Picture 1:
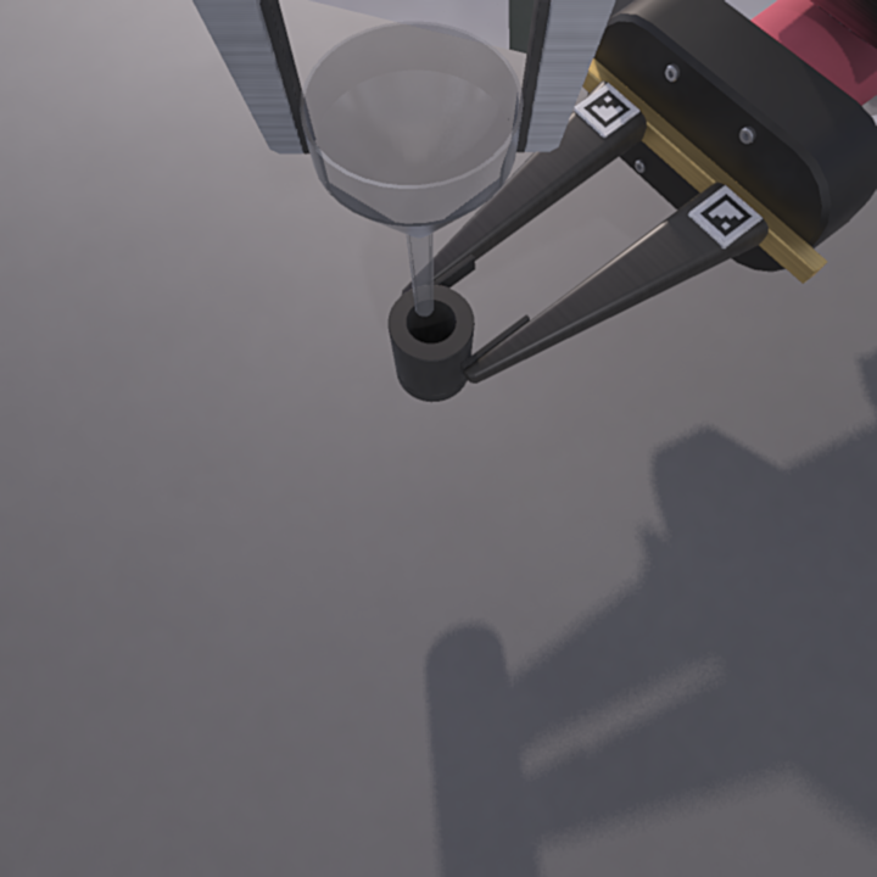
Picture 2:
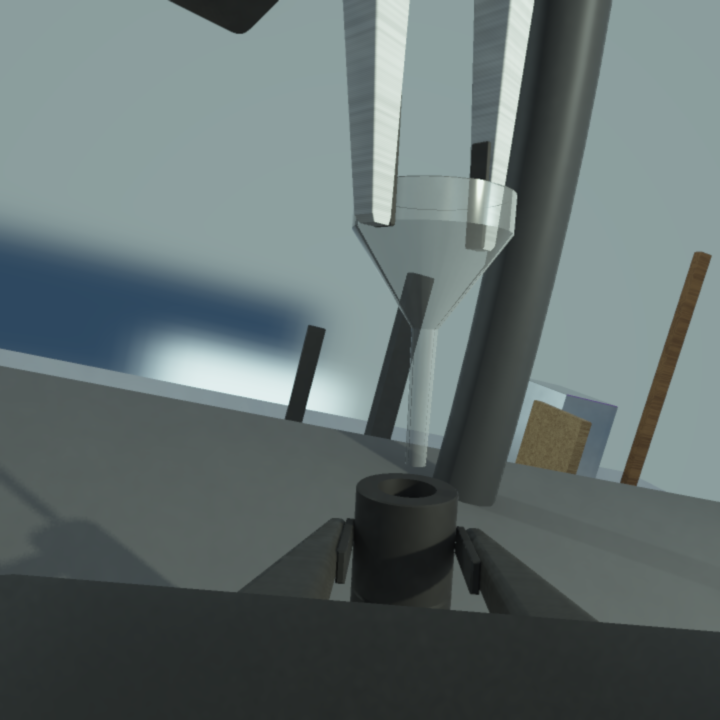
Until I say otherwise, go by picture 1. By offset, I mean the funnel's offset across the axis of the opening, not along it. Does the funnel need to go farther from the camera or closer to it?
Closer to the camera, by 1.0 mm.

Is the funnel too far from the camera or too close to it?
Too far from the camera, by 1.0 mm.

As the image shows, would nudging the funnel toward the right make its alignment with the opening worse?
No

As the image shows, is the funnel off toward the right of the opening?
No
